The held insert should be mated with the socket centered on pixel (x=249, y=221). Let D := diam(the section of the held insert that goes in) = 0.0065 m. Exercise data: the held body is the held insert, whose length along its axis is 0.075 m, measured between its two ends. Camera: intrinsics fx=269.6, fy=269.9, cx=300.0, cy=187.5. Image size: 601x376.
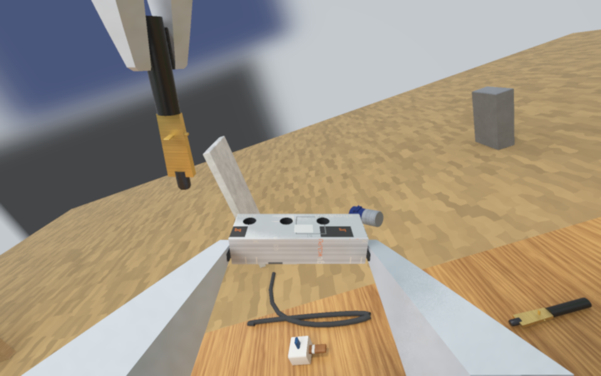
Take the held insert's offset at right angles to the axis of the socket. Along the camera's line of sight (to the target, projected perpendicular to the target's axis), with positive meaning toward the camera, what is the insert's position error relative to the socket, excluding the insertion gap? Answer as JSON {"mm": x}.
{"mm": -16.7}
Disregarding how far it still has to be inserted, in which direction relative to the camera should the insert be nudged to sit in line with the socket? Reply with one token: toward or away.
toward
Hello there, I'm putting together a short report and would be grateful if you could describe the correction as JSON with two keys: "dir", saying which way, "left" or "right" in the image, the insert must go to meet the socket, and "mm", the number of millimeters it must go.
{"dir": "right", "mm": 29.5}
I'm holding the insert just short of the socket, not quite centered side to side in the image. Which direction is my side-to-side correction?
Rightward.
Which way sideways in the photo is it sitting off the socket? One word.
left
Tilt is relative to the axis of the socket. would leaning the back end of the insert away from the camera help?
yes
